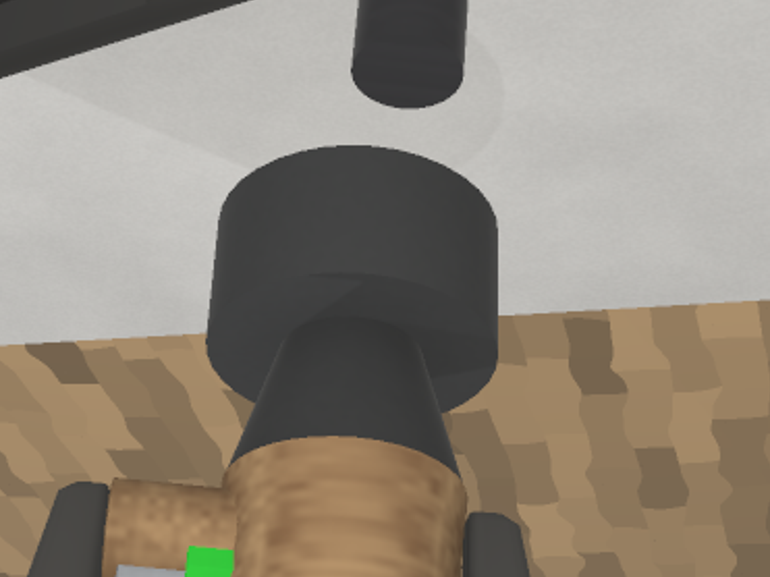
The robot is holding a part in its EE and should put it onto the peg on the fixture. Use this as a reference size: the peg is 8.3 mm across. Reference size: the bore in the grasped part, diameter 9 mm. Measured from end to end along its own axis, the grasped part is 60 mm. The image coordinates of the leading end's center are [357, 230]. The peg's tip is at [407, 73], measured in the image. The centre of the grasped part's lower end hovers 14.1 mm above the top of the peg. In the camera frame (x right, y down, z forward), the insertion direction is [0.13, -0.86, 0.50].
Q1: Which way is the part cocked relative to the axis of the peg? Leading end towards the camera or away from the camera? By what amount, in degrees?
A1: 1° away
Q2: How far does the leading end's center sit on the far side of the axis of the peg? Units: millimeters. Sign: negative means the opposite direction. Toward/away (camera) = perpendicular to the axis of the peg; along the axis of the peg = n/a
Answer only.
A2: 0.6
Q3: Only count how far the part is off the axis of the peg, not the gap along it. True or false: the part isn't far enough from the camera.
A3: False
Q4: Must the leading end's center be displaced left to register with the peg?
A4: no
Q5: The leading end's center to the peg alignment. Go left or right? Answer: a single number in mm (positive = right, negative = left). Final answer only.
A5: 2.6
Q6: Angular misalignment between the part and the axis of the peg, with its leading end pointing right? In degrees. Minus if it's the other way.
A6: -2
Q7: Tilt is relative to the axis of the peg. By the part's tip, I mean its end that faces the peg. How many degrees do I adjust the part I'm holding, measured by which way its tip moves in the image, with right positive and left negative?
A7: 2°
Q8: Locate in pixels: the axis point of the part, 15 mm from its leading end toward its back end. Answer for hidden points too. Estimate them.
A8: [347, 414]
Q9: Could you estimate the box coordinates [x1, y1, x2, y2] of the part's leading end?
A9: [219, 142, 497, 306]
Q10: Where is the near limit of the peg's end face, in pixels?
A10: [411, 35]
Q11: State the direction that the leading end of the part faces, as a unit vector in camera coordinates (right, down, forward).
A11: [0.09, -0.85, 0.52]
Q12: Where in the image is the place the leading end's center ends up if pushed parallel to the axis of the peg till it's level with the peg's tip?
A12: [372, 76]
